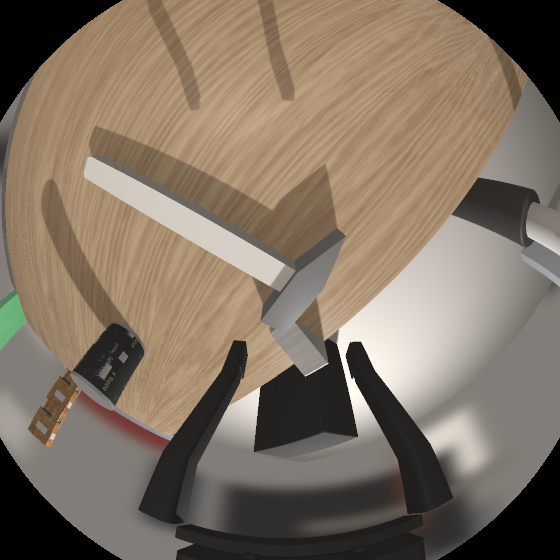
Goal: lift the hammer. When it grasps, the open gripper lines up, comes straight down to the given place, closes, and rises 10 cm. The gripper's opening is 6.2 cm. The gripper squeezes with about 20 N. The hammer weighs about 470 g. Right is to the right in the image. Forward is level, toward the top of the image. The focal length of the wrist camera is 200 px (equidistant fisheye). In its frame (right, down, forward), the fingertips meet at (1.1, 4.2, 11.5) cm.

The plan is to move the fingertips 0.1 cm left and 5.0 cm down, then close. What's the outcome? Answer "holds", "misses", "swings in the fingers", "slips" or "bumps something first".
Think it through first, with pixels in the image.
Open fingertips: (255, 302) and (331, 304)
Their height above the table: 3.0 cm
Way in: clear.
Between the pads: nothing. They close 0.4 cm short of it.
Answer: misses

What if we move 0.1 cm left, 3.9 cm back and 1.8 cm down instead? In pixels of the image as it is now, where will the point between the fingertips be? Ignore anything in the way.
(293, 365)

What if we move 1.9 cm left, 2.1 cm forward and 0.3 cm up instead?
(264, 328)

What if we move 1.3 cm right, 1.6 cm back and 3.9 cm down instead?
(310, 327)

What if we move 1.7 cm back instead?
(296, 366)

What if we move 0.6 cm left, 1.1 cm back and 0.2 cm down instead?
(288, 358)

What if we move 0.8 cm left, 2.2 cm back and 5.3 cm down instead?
(285, 322)

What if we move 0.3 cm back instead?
(297, 352)

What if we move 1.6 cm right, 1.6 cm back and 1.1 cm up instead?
(322, 378)
